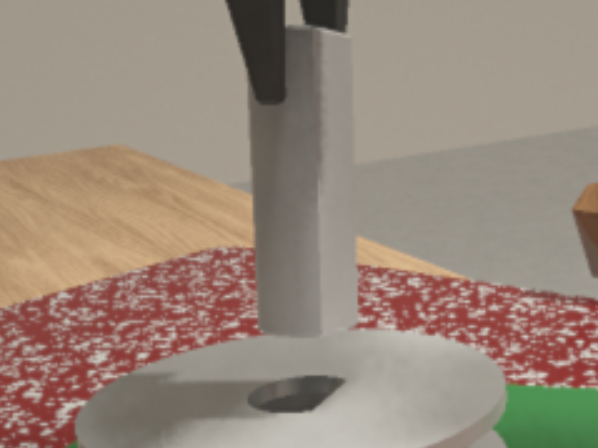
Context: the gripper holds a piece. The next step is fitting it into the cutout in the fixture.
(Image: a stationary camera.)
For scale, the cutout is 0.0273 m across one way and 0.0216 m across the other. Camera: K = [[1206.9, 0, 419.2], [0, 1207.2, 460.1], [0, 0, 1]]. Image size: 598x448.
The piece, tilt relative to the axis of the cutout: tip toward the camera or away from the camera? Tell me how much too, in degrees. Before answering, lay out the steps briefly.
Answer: If it were straight, the piece would be seen about 74° from end-on
It's seen about 83° from end-on
Its upper end leans 83 - 74 = 9° away from the camera, so its tip points toward the camera
So: 9 degrees toward
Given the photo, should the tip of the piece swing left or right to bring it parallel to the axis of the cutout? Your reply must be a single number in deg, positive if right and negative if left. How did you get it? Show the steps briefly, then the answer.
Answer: Tip at [312, 330]
50 mm back along its center line: [305, 117]
If it were straight, that would be at [289, 119]
The difference has a component of 17.1 px right
At about 4.34 px/mm, that's 17.1 / 4.34 = 3.9 mm
Its upper end leans asin(3.9 / 50) = 4° that way, so its tip points left
So: +4
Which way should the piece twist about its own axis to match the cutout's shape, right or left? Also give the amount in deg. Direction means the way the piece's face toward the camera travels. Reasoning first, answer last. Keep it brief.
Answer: Across its tip, its midline runs from [277, 329] to [348, 331]
Matched to the cutout, that would run from [277, 329] to [348, 331]
So it's rolled about 0°
So: 0 degrees
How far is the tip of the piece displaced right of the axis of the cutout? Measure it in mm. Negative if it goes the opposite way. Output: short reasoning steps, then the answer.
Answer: Tip at [312, 330], cutout at [301, 393]
Gap along the axis ≈ 16.5 mm
Pushed straight in, it lands at [319, 394]
Its miss has a component of 18.2 px right
Scale that way ≈ 4.02 px/mm
Offset = 18.2 / 4.02 = 4.5 mm
So: +4.5
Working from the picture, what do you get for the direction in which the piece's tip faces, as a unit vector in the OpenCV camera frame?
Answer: [0.01, 0.97, 0.23]
